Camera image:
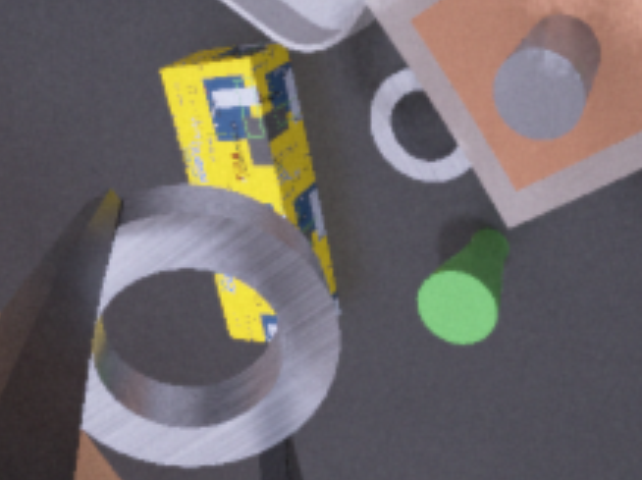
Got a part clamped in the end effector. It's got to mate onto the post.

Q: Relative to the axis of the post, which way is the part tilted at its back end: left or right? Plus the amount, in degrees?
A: 32.6 degrees right
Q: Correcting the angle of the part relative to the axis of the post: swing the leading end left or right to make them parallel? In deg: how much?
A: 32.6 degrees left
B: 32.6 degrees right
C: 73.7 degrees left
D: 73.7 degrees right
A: B
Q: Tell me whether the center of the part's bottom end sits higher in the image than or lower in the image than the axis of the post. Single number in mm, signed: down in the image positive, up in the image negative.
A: 25.0
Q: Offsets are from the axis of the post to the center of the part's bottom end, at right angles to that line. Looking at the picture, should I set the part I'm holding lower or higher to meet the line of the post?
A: higher
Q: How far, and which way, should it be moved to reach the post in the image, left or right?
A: 40.3 mm right
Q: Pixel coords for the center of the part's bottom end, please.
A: (189, 315)
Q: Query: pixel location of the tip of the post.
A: (538, 95)
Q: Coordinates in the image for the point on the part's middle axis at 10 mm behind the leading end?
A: (188, 346)
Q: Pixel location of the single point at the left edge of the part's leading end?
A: (50, 304)
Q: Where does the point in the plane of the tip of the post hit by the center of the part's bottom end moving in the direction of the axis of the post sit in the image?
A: (372, 146)
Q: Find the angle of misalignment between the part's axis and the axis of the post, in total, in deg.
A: 33.4
